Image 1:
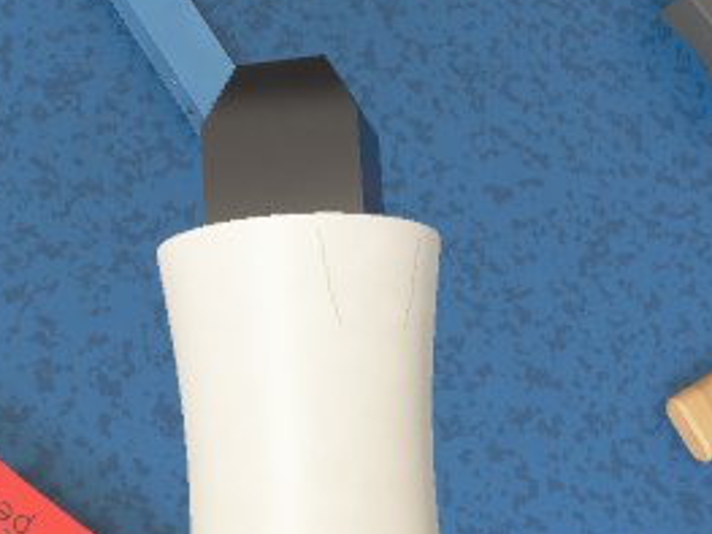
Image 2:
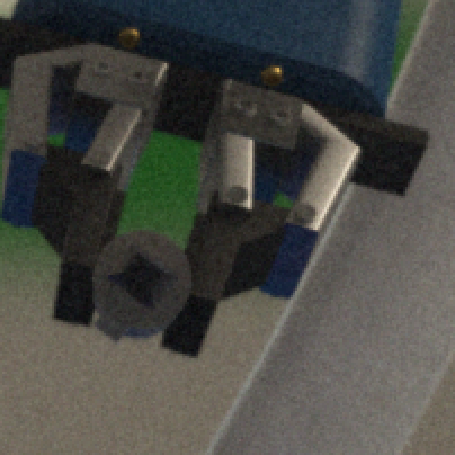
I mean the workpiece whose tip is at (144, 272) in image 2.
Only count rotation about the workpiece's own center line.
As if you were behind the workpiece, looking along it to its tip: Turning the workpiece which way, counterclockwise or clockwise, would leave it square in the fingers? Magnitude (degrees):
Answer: 21° clockwise

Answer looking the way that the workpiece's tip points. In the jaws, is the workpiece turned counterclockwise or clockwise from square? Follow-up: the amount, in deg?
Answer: 21° counterclockwise
